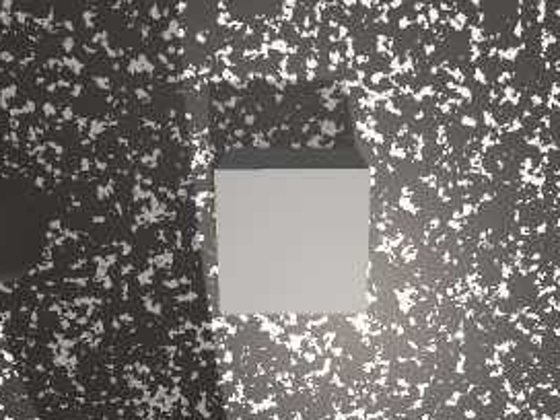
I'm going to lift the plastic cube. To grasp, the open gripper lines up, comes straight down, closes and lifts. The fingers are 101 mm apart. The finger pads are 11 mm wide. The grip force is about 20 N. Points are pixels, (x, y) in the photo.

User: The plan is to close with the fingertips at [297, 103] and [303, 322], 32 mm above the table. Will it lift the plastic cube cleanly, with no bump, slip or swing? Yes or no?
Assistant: Yes
